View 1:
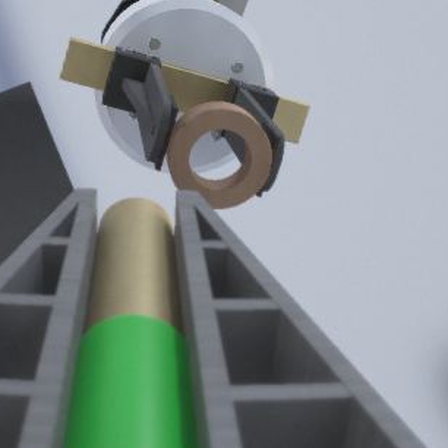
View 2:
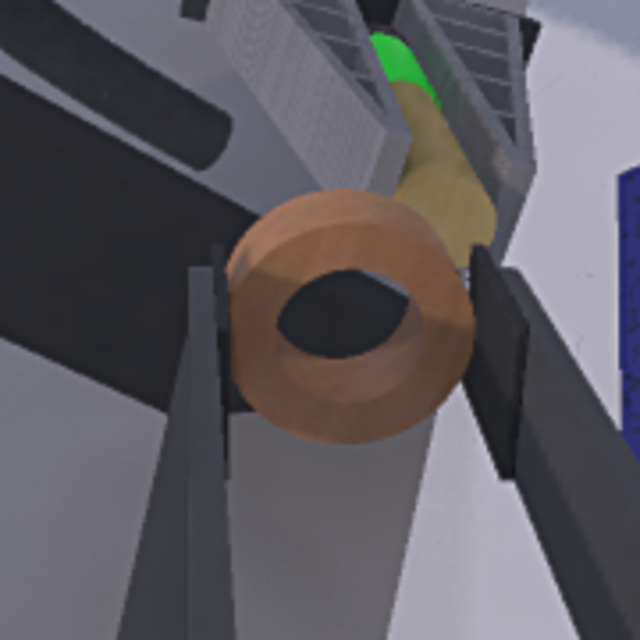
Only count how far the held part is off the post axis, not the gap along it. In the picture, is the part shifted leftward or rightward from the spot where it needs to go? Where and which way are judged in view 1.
It's shifted rightward.

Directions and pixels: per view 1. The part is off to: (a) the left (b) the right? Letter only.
b
